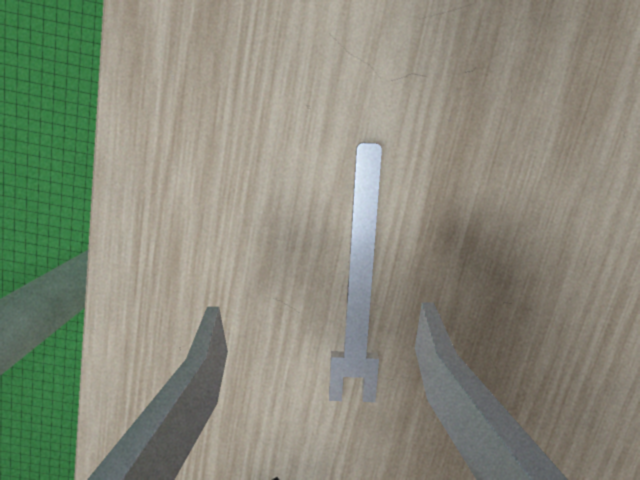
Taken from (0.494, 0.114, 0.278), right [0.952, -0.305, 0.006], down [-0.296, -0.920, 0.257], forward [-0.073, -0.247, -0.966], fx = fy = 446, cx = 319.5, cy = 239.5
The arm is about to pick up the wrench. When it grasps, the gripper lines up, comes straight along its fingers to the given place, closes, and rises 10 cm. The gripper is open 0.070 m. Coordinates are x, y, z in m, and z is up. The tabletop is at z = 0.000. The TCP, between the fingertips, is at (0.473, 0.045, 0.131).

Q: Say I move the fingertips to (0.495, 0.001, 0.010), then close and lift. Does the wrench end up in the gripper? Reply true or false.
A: true

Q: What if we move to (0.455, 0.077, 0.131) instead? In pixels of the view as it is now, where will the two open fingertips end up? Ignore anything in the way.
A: (141, 266) and (344, 262)

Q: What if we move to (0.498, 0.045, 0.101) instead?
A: (294, 280) and (460, 277)
